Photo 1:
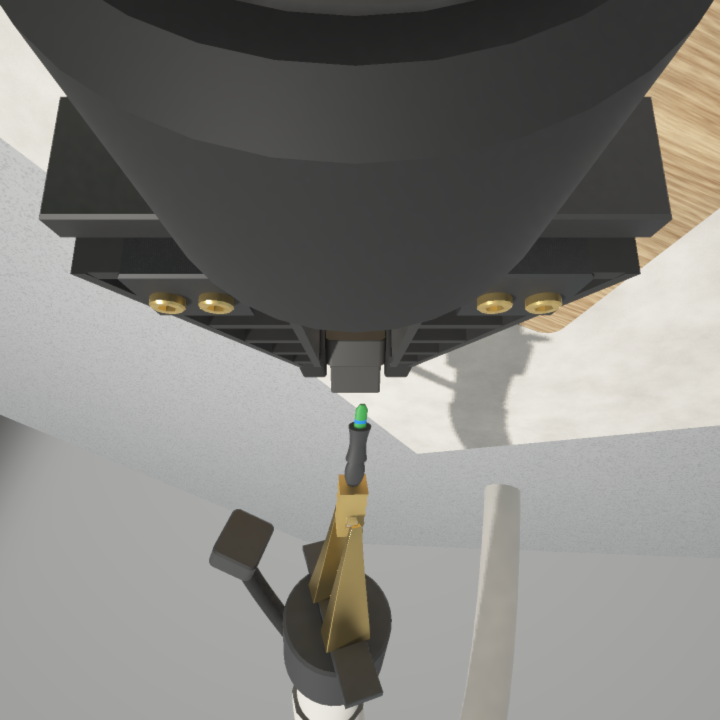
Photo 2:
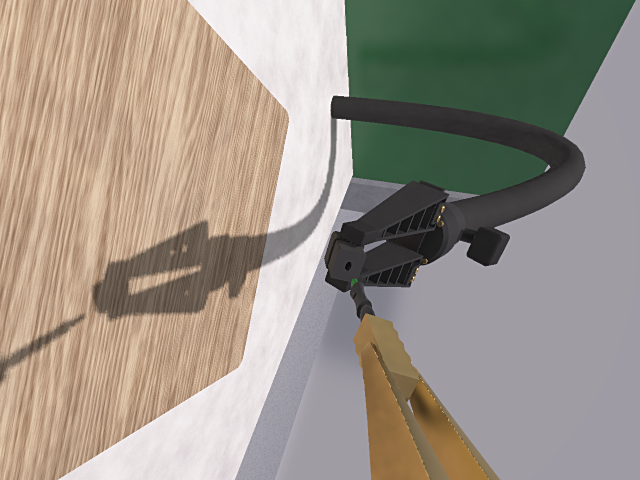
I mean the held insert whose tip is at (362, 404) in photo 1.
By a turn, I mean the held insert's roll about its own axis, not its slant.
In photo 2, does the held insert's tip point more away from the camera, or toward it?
away
